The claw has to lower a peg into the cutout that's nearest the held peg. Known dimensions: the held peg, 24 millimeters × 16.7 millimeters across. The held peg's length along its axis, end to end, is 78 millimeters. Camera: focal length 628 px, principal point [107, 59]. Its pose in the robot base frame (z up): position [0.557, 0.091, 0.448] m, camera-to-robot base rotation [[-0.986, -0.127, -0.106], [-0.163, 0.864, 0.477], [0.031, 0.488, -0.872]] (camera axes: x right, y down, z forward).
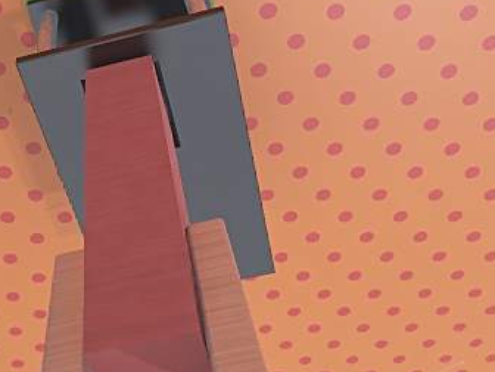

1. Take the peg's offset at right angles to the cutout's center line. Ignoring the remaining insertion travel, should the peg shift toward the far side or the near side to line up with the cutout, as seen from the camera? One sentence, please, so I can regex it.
It should shift toward the far side.

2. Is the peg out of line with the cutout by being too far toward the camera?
Yes

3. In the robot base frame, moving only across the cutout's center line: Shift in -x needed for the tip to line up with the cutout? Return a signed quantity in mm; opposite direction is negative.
2

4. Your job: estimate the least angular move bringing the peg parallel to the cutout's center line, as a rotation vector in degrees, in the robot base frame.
[0, 0, 0]

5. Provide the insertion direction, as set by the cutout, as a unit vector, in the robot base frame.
[0.00, 0.00, -1.00]

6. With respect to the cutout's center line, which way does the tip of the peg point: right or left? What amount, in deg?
0.3° right

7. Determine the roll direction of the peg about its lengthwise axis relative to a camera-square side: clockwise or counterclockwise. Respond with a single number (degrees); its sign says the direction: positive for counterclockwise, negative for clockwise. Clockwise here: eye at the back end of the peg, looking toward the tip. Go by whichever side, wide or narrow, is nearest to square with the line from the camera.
9.0

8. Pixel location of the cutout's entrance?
[132, 114]

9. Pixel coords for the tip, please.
[129, 102]

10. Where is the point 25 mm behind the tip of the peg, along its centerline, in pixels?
[136, 163]

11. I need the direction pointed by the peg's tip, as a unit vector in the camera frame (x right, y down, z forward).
[-0.03, -0.49, 0.87]

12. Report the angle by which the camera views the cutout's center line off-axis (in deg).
34.4

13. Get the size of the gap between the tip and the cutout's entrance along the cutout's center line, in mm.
2

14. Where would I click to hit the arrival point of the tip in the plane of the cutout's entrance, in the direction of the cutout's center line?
[129, 98]
